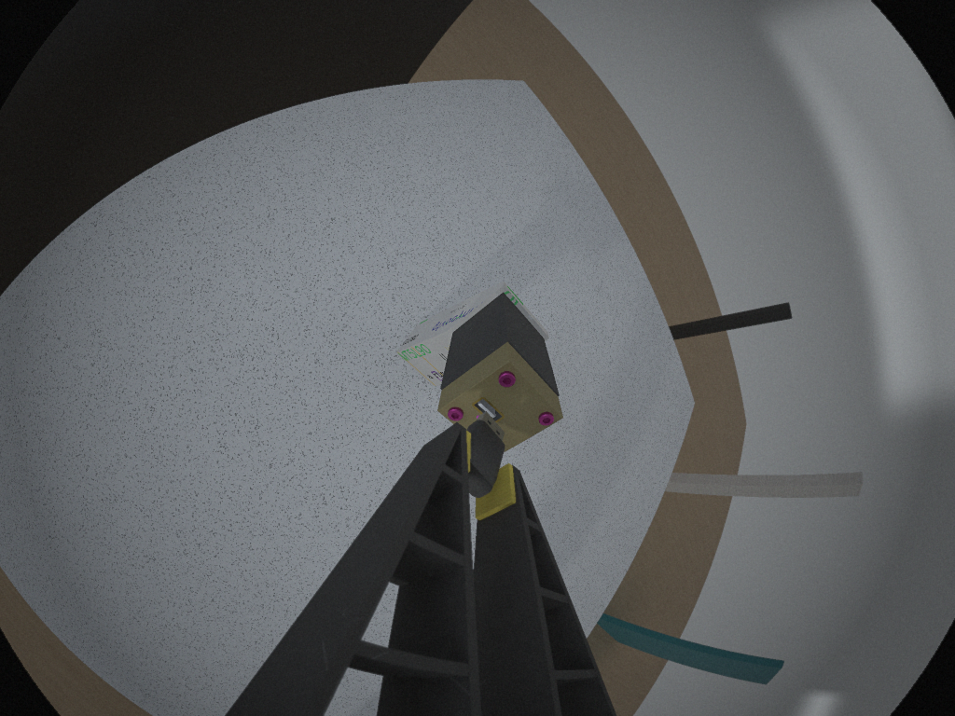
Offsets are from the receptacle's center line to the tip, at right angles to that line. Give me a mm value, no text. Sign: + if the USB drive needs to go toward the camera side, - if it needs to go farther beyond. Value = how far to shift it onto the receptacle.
2.5
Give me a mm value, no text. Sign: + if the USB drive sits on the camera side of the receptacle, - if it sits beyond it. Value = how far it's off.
-2.5
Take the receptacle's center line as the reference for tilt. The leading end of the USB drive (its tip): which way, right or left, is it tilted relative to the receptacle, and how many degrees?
Right, 9°
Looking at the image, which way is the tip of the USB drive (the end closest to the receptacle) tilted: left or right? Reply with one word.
right
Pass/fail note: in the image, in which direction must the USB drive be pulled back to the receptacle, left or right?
Left
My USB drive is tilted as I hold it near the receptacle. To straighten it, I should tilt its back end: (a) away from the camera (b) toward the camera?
a
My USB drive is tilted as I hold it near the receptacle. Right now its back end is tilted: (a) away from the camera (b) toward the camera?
b
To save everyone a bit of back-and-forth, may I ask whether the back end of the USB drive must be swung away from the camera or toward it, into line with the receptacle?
Away
